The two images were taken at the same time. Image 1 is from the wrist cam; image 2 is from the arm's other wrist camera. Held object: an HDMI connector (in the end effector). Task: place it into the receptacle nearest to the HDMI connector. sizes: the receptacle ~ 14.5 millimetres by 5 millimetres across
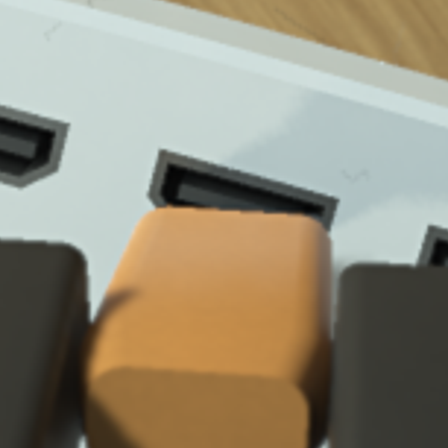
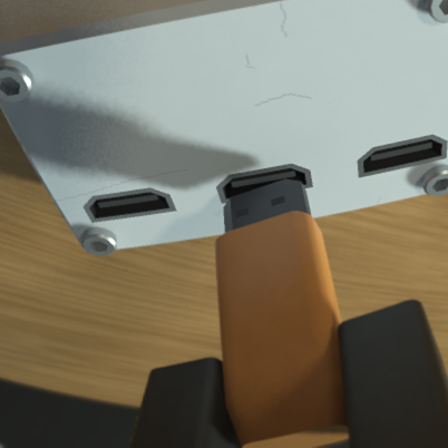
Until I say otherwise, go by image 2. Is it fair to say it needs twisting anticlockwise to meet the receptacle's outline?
No

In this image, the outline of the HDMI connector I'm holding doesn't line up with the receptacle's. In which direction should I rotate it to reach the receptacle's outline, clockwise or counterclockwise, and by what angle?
Clockwise, 12.4°.

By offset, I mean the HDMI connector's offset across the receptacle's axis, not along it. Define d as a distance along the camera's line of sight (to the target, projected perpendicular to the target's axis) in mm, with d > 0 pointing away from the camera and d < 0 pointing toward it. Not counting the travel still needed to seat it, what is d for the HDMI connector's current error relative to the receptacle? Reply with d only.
-1.1

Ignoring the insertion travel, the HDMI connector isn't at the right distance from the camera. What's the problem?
It's too close to the camera.

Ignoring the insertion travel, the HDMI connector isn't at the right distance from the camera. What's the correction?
Move it farther from the camera.
